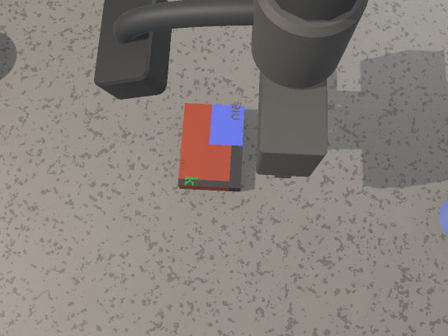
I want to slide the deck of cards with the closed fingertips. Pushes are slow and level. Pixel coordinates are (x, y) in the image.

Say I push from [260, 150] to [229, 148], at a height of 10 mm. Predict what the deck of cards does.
It slides along with almost no turn.
